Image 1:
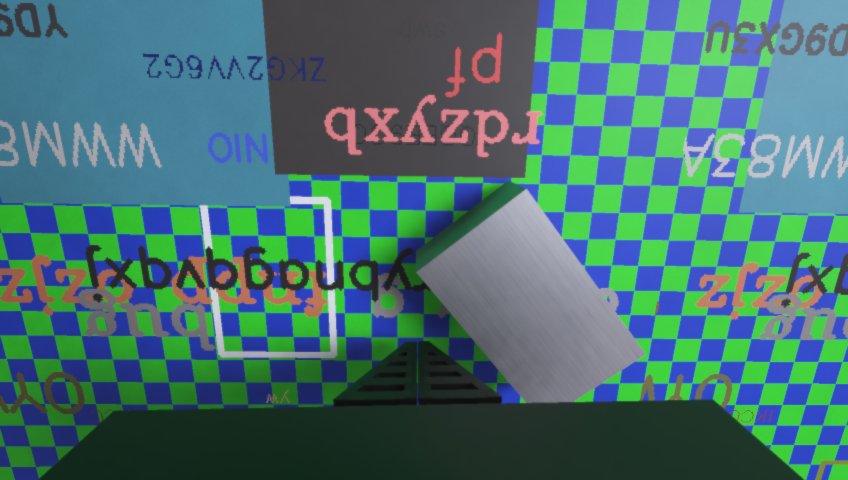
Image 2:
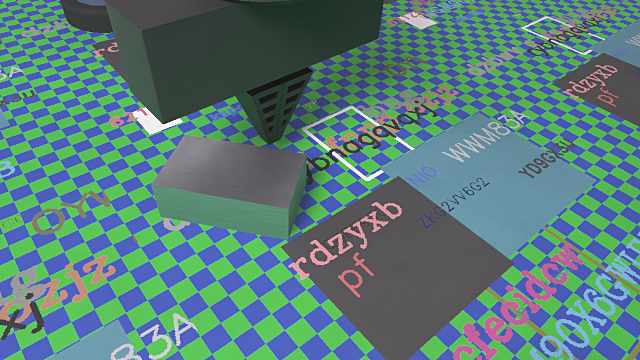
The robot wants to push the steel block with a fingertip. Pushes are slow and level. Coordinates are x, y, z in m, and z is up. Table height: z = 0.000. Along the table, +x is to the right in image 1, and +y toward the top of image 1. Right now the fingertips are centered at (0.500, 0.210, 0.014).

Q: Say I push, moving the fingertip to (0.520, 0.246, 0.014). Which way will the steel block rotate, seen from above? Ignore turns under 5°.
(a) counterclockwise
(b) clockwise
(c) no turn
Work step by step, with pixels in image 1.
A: The push goes from (417, 352) to (474, 262).
In image 1, it goes mostly up.
The center of mass is at (525, 300).
The push's line passes left of the center of mass.
Pushing up, left of the center of mass, turns it clockwise.
Answer: b

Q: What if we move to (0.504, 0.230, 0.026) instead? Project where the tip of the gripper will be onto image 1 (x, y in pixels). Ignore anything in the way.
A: (429, 317)

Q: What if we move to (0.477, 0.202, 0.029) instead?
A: (355, 396)

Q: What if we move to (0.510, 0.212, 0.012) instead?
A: (445, 345)

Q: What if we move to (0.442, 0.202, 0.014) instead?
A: (269, 373)
